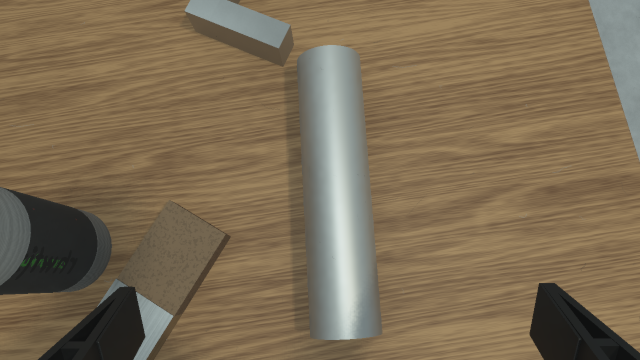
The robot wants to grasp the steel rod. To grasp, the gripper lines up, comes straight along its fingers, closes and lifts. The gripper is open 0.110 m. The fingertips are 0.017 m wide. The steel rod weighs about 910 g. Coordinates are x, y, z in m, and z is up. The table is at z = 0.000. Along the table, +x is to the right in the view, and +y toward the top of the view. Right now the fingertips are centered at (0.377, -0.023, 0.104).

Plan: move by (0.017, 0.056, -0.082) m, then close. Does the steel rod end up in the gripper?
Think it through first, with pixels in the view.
Open fingertips: (255, 180) and (485, 176)
Their height above the table: 0.022 m
Way in: clear.
The fingers overlap it by 0.019 m from their tips.
Width at the pads: 0.032 m
Once gripped, the pads press on it about 5° from head-on.
Weight: about 910 g
Center of mass: (336, 189)
The pads can hold that.
Answer: Yes.
